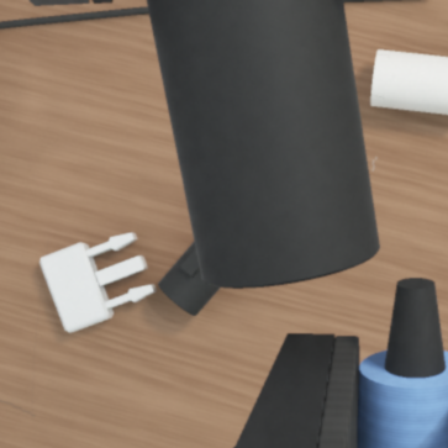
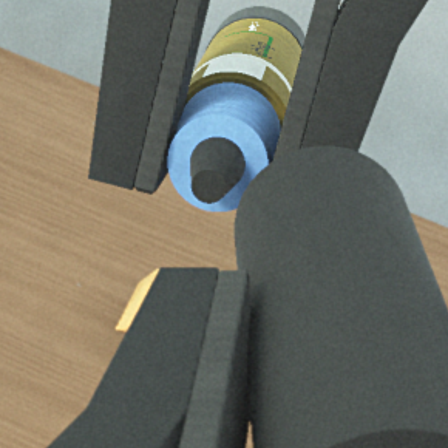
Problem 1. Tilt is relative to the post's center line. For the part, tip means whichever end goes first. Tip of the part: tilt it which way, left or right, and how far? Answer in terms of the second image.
8° to the right

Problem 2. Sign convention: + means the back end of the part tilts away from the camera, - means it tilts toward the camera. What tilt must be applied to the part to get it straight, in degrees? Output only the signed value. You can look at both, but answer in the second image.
-3

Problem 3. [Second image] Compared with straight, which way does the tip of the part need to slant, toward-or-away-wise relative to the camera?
Away from the camera

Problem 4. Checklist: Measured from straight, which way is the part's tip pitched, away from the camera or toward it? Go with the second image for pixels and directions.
The tip is pitched 3° toward the camera.

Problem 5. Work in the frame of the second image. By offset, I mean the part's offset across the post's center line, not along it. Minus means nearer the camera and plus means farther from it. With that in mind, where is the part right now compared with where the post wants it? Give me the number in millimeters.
+0.7 mm

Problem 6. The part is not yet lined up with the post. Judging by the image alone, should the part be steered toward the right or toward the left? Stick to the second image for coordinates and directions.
Toward the left
